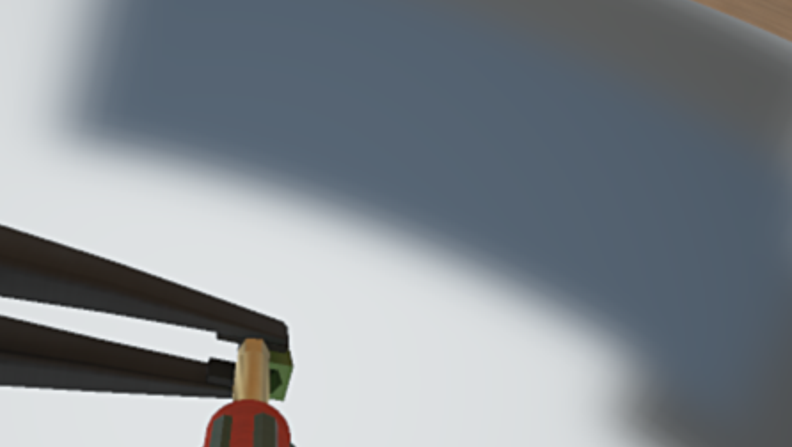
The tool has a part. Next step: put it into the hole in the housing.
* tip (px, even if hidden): (253, 351)
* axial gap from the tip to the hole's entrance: 5.9 mm
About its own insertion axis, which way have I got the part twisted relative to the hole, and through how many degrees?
Counterclockwise, through 10 degrees.
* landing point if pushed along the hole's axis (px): (252, 341)
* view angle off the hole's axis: 29°
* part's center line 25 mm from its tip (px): (251, 391)
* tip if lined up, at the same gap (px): (268, 391)
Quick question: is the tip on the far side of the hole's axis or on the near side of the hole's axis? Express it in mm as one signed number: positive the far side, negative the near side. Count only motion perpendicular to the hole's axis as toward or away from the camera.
-12.6
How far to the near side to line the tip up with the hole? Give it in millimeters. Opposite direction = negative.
-12.6
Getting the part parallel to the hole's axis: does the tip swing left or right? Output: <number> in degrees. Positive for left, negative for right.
4
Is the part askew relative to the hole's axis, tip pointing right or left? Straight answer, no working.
right
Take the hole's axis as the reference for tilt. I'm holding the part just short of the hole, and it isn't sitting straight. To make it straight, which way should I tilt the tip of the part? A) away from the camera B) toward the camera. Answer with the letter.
B
